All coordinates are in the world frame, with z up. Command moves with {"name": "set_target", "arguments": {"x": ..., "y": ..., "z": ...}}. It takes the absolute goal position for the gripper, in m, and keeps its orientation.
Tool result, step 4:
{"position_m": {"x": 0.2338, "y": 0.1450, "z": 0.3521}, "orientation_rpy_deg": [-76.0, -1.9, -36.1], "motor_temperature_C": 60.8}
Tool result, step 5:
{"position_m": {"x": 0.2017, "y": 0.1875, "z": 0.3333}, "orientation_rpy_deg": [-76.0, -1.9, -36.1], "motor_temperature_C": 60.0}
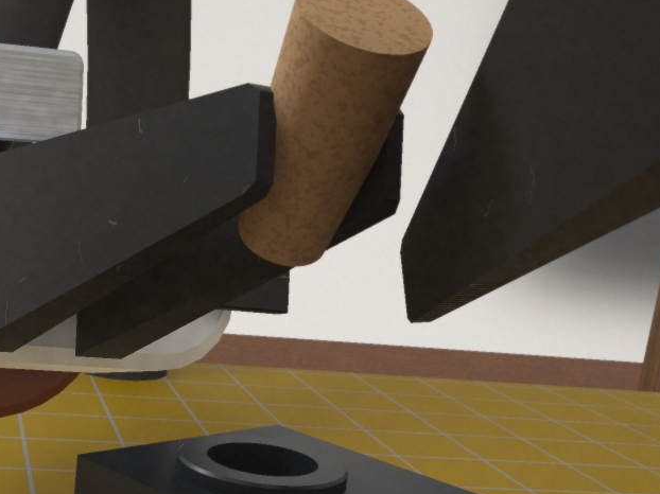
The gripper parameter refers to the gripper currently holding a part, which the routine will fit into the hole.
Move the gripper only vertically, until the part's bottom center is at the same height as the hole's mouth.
{"name": "set_target", "arguments": {"x": 0.2017, "y": 0.1875, "z": 0.3037}}
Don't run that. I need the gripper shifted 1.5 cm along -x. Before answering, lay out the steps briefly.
Now at {"x": 0.2017, "y": 0.1875, "z": 0.3333}
Move by {"x": -0.0150, "y": 0.0000, "z": 0.0000}
x: 0.2017 - 0.0150 = 0.1867
y: 0.1875 + 0.0000 = 0.1875
z: 0.3333 + 0.0000 = 0.3333
=> {"name": "set_target", "arguments": {"x": 0.1867, "y": 0.1875, "z": 0.3333}}
